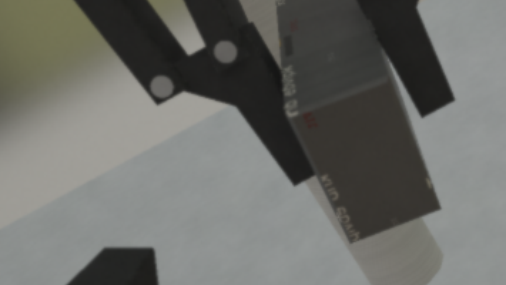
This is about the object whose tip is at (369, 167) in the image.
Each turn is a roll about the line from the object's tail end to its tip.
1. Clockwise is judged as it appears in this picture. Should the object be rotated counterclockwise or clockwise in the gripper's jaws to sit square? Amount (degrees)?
Counterclockwise, 9°
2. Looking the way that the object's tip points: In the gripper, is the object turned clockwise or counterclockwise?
Counterclockwise
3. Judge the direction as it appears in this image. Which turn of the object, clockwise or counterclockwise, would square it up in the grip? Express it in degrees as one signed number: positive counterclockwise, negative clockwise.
9
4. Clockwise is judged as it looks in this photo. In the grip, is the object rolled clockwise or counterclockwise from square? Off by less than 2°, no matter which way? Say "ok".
Clockwise
